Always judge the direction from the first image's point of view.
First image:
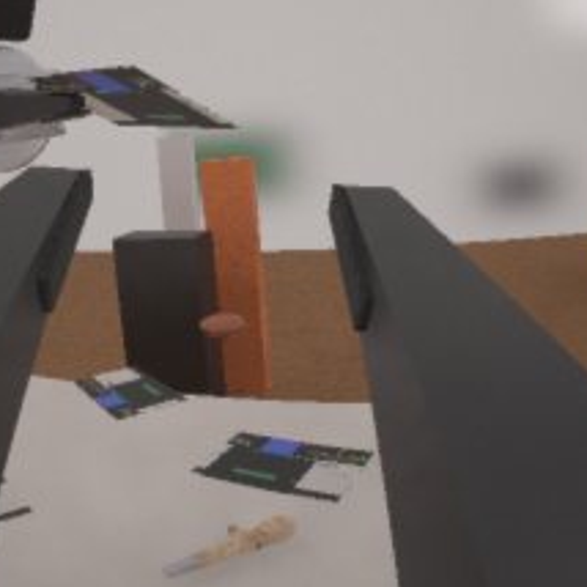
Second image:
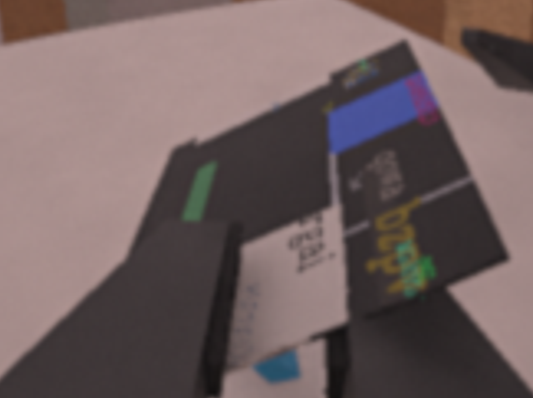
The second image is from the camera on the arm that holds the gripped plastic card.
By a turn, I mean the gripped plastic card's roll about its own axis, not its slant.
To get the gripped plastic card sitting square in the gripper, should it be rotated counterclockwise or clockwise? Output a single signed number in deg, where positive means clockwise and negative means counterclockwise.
-30
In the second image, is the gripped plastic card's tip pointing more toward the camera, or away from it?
away
